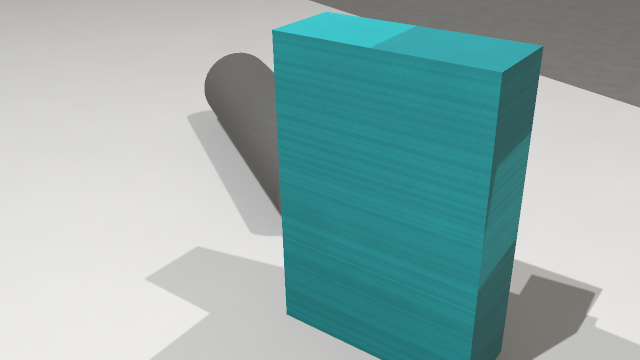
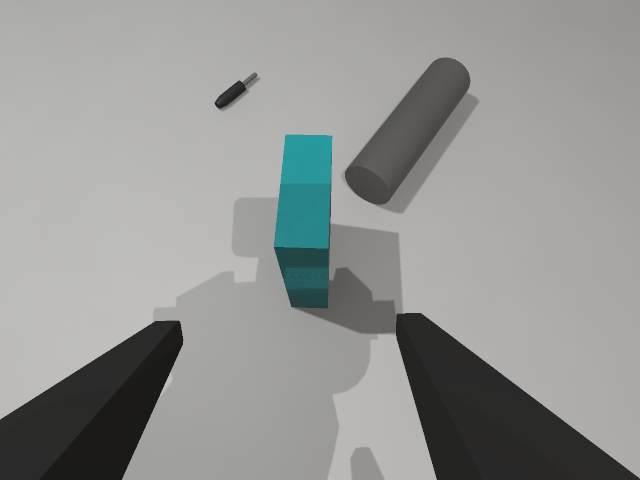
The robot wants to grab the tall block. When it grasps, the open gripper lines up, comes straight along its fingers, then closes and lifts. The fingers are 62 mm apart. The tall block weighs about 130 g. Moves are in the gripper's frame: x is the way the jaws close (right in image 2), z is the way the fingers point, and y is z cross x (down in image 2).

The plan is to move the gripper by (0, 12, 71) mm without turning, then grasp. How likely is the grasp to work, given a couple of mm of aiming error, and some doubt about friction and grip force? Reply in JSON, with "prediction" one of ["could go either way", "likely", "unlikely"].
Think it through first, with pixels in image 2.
Open fingertips: (235, 270) and (366, 266)
Their height above the table: 75 mm
Way in: clear.
The fingers overlap it by 2 mm from their tips.
They only catch its edge, so the first finger pushes it aside.
Answer: {"prediction": "unlikely"}
